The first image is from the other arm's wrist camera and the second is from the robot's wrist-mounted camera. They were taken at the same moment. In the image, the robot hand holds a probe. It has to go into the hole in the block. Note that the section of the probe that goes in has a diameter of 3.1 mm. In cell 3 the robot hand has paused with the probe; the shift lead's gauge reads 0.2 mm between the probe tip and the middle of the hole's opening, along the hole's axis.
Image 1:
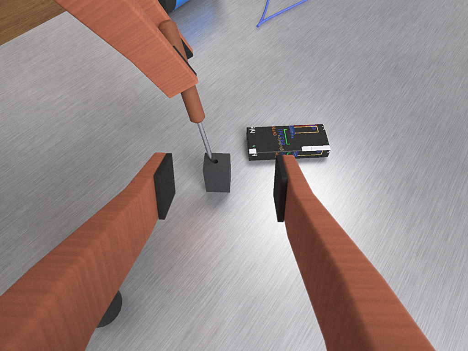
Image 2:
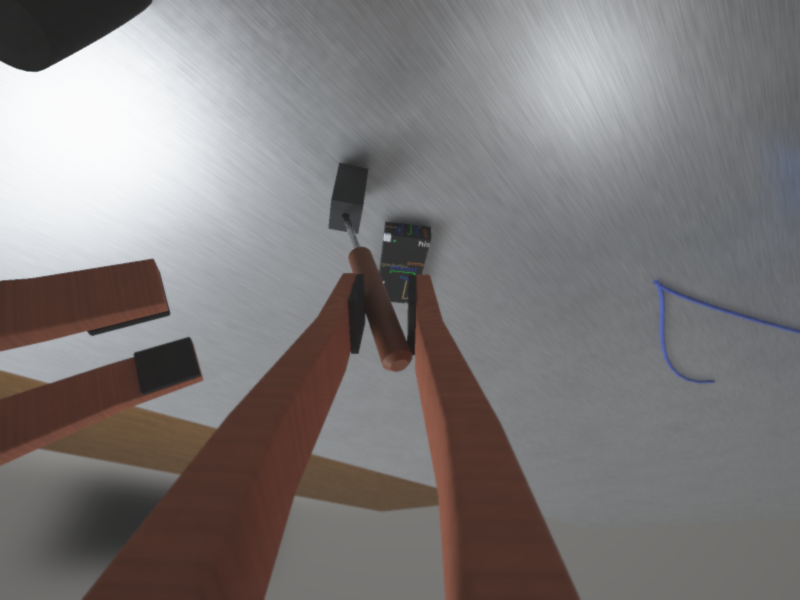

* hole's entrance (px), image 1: [215, 161]
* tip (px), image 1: [212, 162]
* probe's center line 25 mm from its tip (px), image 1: [202, 131]
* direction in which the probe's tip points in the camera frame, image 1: [0.21, 0.74, 0.64]
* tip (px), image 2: [344, 213]
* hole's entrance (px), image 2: [345, 216]
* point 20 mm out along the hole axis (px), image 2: [340, 246]
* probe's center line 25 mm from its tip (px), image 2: [354, 242]
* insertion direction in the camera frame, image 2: [0.03, -0.80, 0.60]
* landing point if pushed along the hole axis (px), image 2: [344, 212]
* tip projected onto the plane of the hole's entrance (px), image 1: [212, 162]

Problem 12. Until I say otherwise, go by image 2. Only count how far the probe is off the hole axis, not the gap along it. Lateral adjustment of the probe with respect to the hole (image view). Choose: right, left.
Right

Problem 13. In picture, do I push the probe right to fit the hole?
Yes

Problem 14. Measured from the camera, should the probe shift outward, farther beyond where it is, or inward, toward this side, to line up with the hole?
Outward

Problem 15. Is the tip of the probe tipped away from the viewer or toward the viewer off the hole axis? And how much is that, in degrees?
14° away

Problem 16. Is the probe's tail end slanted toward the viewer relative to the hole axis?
yes

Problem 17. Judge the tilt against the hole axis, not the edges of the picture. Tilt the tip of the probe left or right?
Right

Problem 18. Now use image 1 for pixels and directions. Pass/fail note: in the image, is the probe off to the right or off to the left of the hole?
Off to the left
